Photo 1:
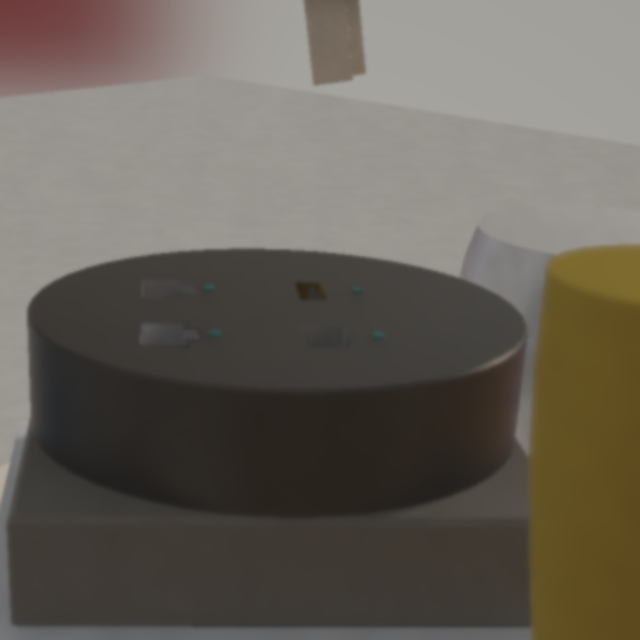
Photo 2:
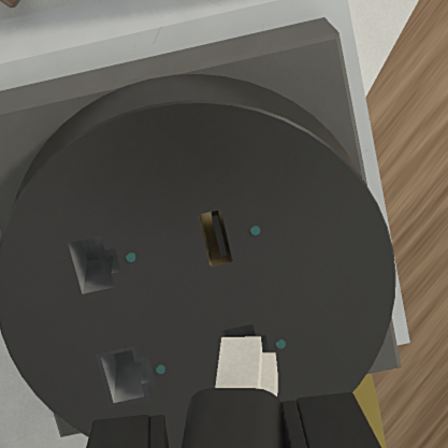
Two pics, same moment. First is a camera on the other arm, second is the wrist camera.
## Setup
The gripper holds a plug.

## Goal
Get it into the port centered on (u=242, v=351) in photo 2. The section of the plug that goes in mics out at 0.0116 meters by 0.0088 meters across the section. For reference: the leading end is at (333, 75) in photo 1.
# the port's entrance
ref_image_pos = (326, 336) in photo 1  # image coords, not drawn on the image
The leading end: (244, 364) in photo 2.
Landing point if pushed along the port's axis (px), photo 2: (226, 259)

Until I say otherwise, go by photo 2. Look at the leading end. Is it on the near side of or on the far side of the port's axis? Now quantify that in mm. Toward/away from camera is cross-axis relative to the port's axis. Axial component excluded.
23 mm to the near side
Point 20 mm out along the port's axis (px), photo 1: (333, 214)
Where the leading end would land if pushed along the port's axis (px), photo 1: (320, 298)
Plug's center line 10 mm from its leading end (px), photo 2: (240, 406)
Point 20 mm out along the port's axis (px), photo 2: (252, 409)
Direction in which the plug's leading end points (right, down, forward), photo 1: [0.14, 0.84, 0.52]

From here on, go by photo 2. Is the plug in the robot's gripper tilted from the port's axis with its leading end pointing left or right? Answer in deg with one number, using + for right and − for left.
10

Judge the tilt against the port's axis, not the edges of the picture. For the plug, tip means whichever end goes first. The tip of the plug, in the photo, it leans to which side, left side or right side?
right

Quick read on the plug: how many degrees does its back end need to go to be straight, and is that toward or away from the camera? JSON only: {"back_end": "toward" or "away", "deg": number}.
{"back_end": "toward", "deg": 5}

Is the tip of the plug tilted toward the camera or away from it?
toward
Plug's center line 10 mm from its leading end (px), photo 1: (326, 12)

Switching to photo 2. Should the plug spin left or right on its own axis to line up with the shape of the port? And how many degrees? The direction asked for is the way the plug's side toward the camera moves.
6 degrees left

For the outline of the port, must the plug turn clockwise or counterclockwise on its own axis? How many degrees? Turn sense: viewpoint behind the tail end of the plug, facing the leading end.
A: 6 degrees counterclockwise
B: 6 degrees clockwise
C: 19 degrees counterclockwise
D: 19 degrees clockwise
A
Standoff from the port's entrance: 38 mm
